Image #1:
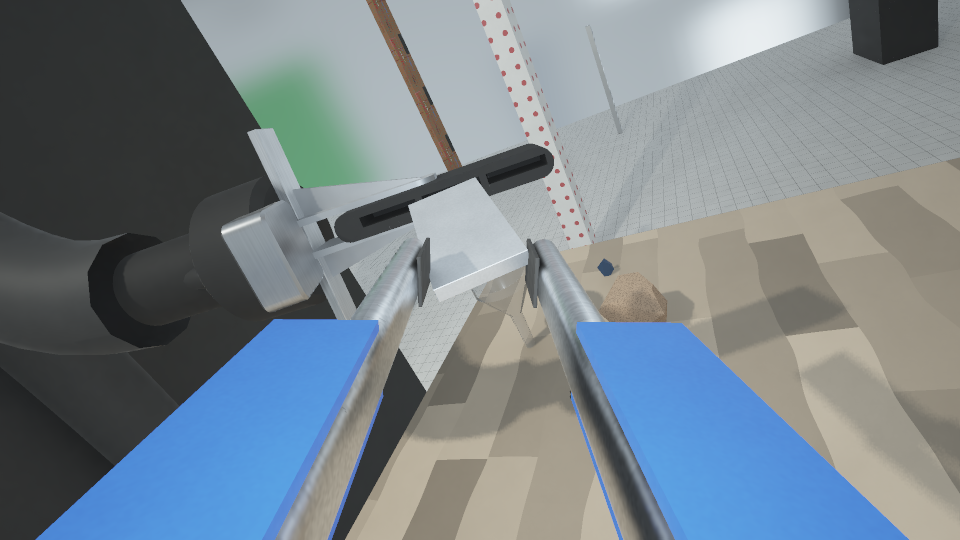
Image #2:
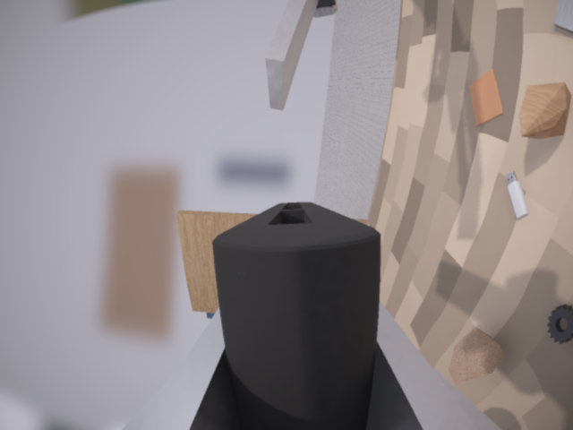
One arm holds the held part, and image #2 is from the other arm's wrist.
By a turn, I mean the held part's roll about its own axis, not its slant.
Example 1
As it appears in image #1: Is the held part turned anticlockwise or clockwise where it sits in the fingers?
Anticlockwise
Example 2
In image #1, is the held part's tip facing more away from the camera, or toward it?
Away
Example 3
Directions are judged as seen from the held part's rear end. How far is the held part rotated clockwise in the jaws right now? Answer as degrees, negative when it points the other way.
-19.1
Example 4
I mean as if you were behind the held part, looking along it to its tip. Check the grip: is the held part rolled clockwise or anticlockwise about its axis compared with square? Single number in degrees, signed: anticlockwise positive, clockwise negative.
19.1
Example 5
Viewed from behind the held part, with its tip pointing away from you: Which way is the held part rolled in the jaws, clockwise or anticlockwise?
Anticlockwise
